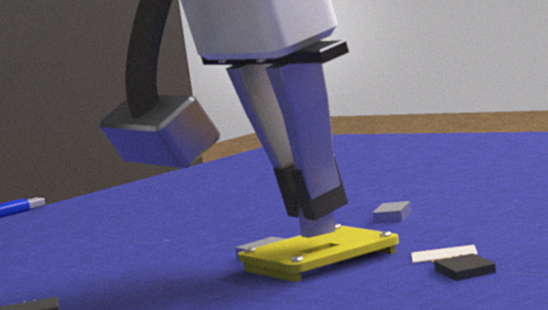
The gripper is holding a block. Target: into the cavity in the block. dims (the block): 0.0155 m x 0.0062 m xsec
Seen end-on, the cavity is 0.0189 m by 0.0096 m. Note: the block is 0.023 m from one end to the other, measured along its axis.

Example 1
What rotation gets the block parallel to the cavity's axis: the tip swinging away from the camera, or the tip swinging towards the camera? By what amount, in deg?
0 deg

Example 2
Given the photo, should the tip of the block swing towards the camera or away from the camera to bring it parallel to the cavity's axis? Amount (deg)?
0 deg

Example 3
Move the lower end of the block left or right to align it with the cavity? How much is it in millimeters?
Left, 0.6 mm

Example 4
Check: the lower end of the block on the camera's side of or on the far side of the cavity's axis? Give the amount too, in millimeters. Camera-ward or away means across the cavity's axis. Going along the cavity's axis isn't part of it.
Unclear from this view: probably between 7.0 mm to the camera's side and 3.0 mm to the far side. I'd look again from closer, or from another side.

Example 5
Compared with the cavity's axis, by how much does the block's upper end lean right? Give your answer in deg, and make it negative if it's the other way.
+2

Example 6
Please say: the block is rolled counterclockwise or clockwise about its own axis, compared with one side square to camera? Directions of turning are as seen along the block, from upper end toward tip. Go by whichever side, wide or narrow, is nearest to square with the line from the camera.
Counterclockwise

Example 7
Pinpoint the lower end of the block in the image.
[318, 234]

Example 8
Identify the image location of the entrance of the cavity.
[319, 248]

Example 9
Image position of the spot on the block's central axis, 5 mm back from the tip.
[317, 223]

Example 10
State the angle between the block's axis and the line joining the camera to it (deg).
79 deg

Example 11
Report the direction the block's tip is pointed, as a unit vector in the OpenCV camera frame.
[0.11, 0.99, 0.08]

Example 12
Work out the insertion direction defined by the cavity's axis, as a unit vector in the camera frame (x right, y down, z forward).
[0.14, 0.99, 0.09]

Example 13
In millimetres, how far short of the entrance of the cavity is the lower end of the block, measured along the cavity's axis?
6.7 mm

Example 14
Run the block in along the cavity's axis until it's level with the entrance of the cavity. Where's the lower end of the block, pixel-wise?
[320, 248]
